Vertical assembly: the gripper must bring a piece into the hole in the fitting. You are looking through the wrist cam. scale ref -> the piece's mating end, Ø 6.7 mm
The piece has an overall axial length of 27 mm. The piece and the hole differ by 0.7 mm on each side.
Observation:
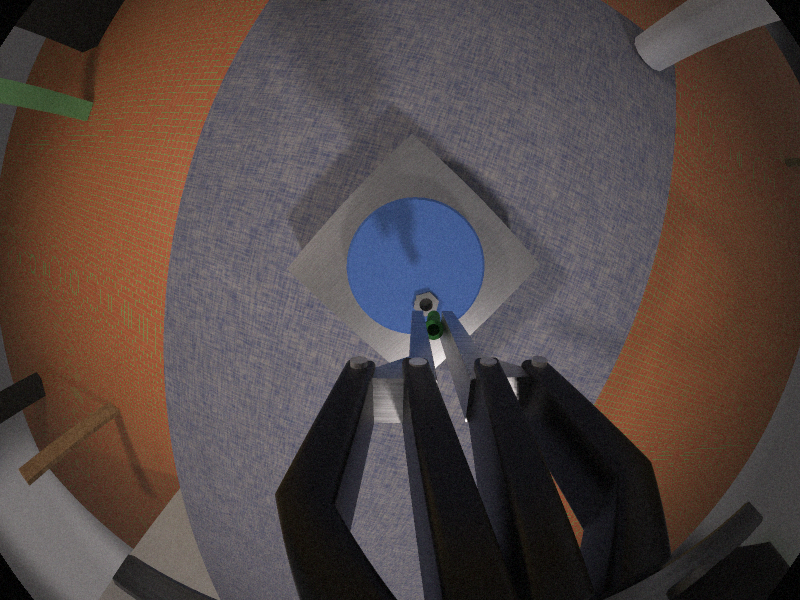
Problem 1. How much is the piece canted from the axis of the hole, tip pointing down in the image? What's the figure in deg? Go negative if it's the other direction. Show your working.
Tip at (433, 316)
20 mm back along its center line: (433, 326)
If it were straight, that would be at (437, 328)
The difference has a component of 2.3 px up in the image
At about 2.1 px/mm, that's 2.3 / 2.1 = 1.1 mm
Its back end leans asin(1.1 / 20) = 3° that way, so its tip points down in the image
Answer: 3

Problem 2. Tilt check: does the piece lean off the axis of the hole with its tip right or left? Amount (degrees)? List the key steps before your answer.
Tip at (433, 316)
20 mm back along its center line: (433, 326)
If it were straight, that would be at (437, 328)
The difference has a component of 4.5 px left
At about 2.18 px/mm, that's 4.5 / 2.18 = 2.1 mm
Its back end leans asin(2.1 / 20) = 6° that way, so its tip points right
Answer: right, 6°

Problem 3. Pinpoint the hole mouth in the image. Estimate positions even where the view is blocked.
(426, 304)

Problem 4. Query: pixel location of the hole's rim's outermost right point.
(432, 304)

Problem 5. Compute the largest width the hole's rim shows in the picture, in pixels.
13 px

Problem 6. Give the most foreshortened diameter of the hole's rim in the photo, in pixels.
13 px

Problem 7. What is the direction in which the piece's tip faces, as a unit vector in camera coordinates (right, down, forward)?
[0.12, -0.16, 0.98]

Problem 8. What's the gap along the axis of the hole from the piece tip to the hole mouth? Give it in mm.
Can't tell exactly from nearly end-on: roughly 25 to 44 mm. A side view would settle it.

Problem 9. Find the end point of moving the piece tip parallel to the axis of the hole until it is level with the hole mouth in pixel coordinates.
(429, 305)

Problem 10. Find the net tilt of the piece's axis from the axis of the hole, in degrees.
7°
